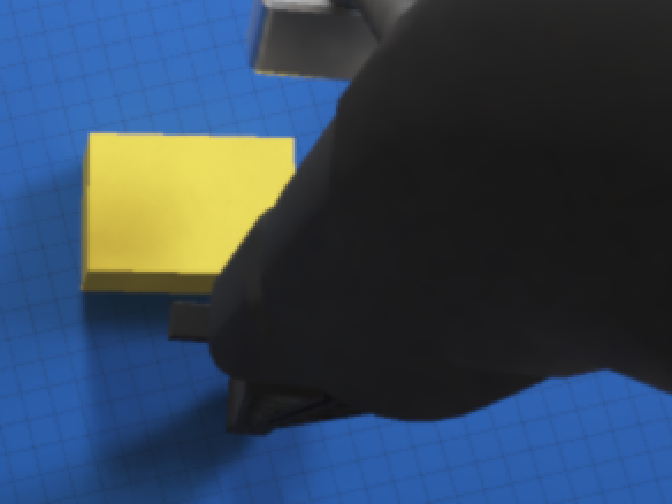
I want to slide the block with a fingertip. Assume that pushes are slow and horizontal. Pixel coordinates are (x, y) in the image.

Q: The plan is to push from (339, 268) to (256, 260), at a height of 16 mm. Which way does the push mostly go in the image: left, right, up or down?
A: left

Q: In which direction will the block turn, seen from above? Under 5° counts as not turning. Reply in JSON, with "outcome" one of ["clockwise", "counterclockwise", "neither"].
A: {"outcome": "clockwise"}
